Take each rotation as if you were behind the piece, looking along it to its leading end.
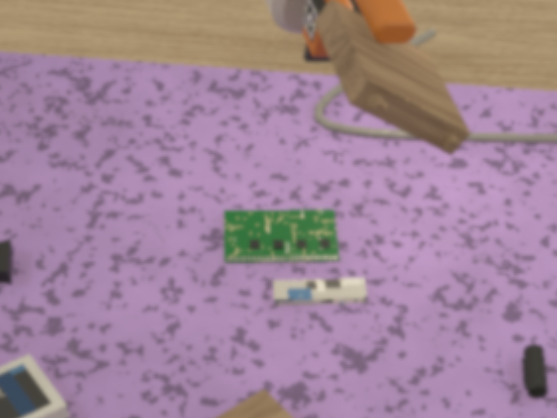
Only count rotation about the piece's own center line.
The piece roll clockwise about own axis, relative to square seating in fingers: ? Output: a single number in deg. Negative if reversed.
-26
